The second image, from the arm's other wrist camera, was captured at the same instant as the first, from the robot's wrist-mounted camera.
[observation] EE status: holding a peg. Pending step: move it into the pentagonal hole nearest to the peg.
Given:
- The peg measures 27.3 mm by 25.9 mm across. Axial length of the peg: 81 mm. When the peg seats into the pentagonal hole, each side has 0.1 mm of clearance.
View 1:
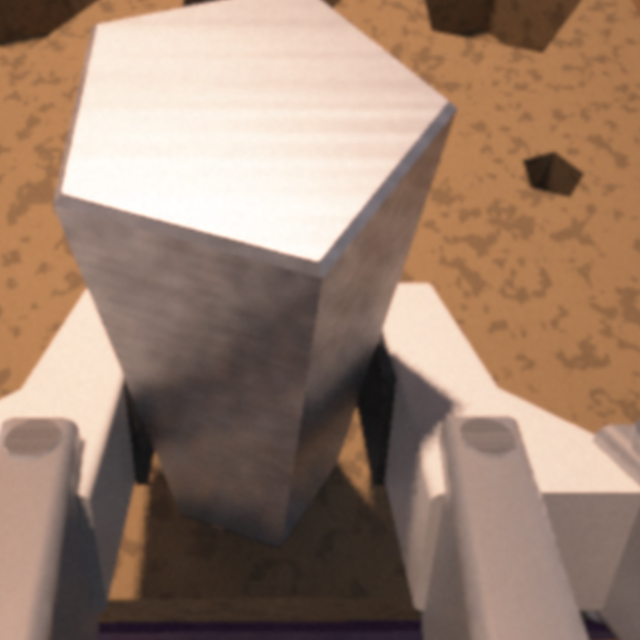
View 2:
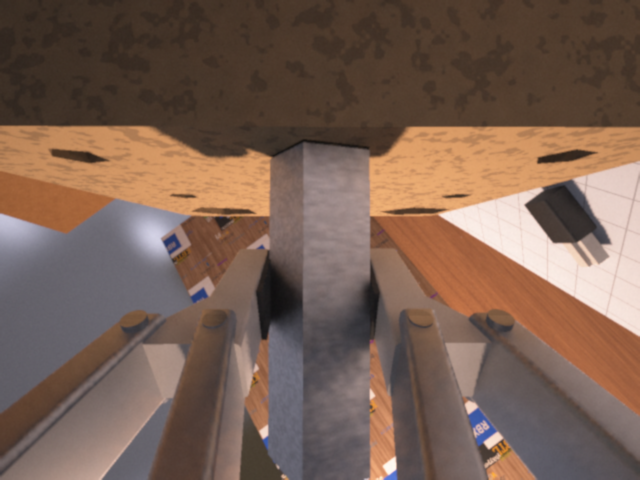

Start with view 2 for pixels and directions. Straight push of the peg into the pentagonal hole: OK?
Yes. It's lined up and straight, so guide it straight in.
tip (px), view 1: [253, 462]
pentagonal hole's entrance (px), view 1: [253, 462]
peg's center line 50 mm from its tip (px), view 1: [250, 320]
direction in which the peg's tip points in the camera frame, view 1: [-0.01, 0.55, 0.83]
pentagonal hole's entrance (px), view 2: [322, 156]
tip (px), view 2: [322, 157]
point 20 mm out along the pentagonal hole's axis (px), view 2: [322, 229]
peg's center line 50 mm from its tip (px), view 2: [321, 341]
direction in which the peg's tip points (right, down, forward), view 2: [0.00, -1.00, 0.03]
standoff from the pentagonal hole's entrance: 0 mm
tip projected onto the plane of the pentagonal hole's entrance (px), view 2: [322, 156]
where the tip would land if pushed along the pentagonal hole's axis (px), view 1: [253, 462]
